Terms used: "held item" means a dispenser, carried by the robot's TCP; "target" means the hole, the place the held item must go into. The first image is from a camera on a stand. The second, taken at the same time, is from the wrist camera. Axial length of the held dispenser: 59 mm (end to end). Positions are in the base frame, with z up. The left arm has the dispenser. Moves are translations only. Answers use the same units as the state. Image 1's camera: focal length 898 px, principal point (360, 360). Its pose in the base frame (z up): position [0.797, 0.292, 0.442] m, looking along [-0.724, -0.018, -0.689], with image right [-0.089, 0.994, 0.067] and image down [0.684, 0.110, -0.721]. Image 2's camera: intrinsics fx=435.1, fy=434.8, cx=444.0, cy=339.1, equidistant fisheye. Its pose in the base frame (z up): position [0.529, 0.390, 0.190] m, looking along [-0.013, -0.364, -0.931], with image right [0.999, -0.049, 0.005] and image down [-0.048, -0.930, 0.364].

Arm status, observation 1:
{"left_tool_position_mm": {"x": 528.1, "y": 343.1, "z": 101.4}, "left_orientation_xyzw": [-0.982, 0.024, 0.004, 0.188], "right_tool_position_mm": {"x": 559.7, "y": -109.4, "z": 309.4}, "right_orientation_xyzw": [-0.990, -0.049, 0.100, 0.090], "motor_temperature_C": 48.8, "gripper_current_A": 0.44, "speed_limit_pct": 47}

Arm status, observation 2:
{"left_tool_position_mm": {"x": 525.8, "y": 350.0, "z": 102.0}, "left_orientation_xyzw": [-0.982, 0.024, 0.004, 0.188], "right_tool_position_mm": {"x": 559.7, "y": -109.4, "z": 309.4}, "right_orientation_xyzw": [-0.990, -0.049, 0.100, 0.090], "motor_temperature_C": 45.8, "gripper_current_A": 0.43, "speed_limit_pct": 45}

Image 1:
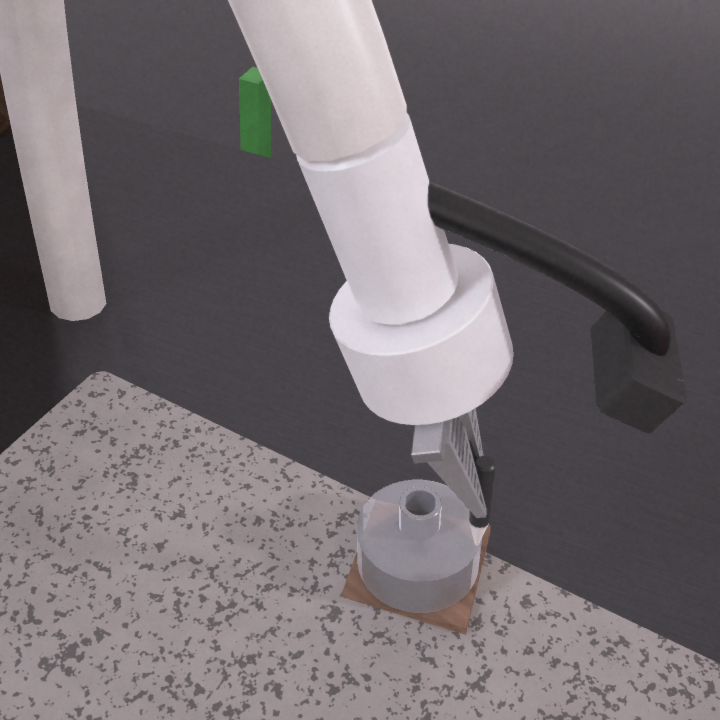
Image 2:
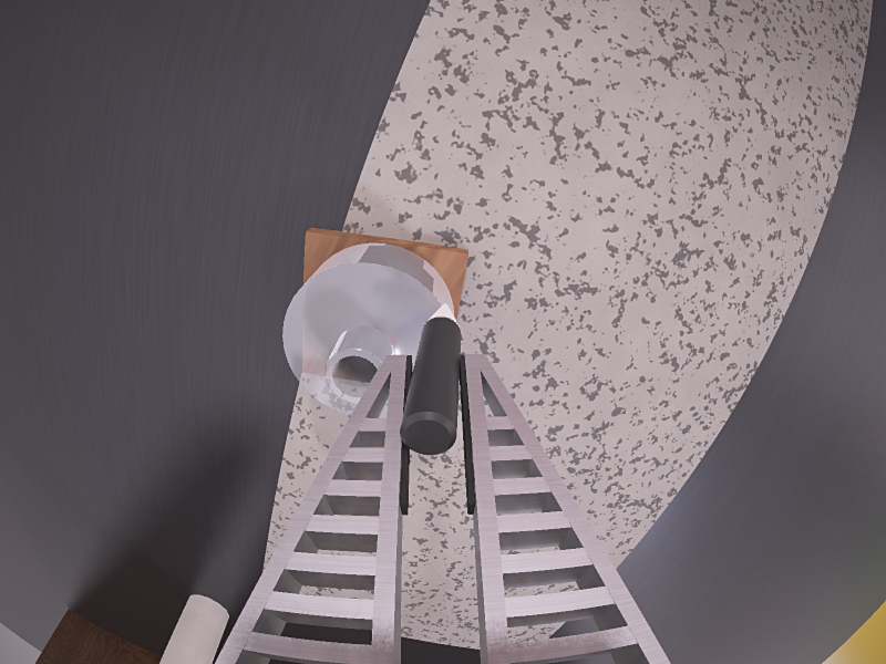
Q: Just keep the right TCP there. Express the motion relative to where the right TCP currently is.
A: {"x": 0.0, "y": 0.0, "z": 0.0}
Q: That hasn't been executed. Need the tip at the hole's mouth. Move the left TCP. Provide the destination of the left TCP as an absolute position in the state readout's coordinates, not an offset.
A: {"x": 493.3, "y": 321.8, "z": 88.2}
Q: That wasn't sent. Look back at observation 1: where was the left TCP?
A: {"x": 528.1, "y": 343.1, "z": 101.4}
